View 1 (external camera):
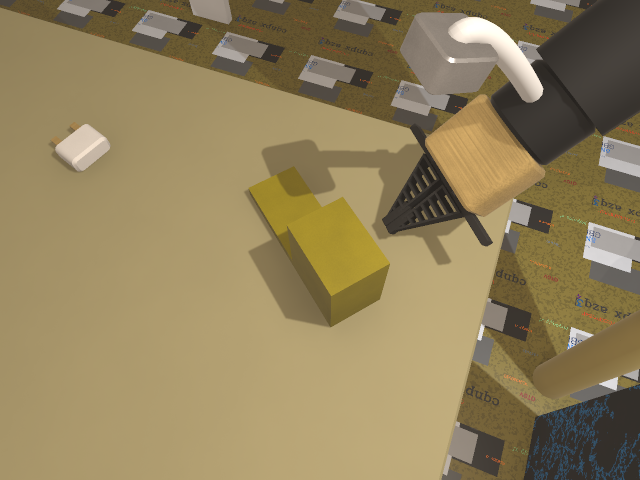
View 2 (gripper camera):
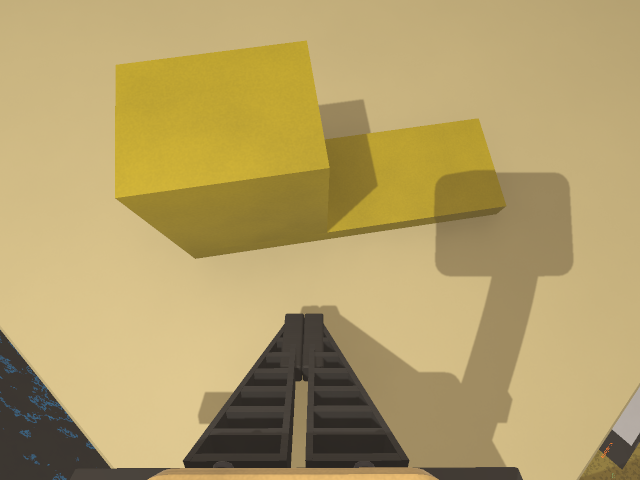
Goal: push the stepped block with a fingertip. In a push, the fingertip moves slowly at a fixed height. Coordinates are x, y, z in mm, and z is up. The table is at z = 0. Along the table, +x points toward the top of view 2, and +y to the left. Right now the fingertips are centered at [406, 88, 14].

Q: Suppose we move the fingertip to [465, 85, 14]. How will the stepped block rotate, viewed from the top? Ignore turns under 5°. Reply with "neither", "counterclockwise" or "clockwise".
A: counterclockwise

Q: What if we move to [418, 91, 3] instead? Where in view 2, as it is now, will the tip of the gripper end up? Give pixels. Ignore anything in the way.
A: [300, 294]
